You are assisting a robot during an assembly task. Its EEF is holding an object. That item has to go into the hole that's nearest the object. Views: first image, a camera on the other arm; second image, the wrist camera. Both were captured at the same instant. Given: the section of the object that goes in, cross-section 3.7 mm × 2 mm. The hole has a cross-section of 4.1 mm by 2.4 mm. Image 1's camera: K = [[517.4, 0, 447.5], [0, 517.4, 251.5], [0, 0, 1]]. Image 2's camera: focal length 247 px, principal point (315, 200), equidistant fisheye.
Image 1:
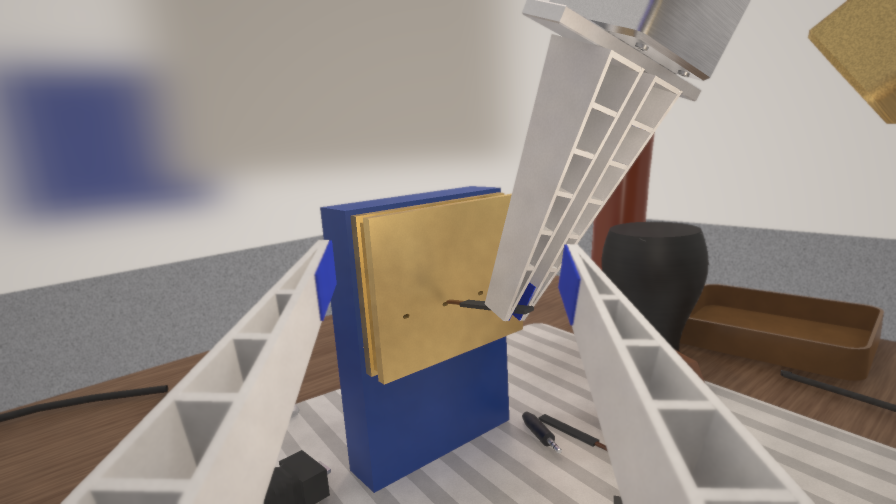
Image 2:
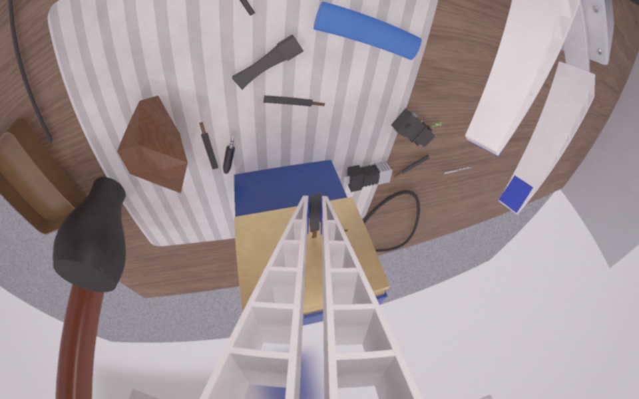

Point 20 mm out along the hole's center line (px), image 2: (314, 222)
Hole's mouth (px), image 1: (445, 304)
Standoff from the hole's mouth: 3.0 mm
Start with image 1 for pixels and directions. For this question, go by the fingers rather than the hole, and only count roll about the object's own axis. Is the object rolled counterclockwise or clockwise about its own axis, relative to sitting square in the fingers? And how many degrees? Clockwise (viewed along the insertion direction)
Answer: Hard to tell from this view: probably between 2 deg counterclockwise and 50 deg counterclockwise. A closer look or another angle would help.
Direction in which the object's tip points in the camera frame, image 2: [-0.01, 0.53, 0.85]
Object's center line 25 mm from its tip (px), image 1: (480, 304)
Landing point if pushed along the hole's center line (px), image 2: (314, 239)
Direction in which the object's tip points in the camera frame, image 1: [-0.66, 0.00, 0.76]
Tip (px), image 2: (314, 237)
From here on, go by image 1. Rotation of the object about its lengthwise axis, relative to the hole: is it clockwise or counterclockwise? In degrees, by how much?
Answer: Hard to tell from this view: probably between 15 deg clockwise and 33 deg counterclockwise. A closer look or another angle would help.
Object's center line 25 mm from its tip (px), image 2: (314, 222)
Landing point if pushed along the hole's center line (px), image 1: (445, 300)
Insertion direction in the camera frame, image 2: [-0.03, 0.64, 0.77]
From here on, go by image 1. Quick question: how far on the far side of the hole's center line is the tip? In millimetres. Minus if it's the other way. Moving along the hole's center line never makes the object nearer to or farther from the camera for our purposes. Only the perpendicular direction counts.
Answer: -1.0
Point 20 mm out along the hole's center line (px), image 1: (468, 311)
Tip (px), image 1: (448, 301)
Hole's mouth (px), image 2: (313, 236)
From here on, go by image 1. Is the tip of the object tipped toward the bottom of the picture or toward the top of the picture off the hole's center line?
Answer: Down
